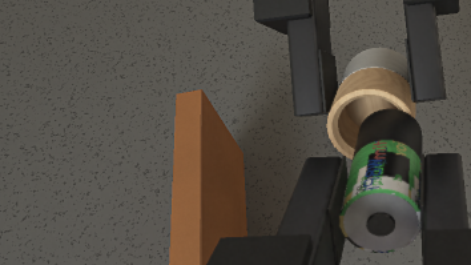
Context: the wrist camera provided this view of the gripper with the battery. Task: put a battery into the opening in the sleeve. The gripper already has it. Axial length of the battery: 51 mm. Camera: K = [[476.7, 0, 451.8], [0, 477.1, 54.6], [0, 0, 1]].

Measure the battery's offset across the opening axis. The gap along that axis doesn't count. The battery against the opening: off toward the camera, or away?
away
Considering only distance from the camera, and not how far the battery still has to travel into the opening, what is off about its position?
It is too far from the camera
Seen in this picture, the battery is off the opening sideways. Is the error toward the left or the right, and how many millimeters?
Toward the right, 8.4 mm
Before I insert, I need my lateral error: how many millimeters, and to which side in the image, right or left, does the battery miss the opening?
8.4 mm, right
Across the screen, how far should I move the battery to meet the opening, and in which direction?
8.4 mm to the left
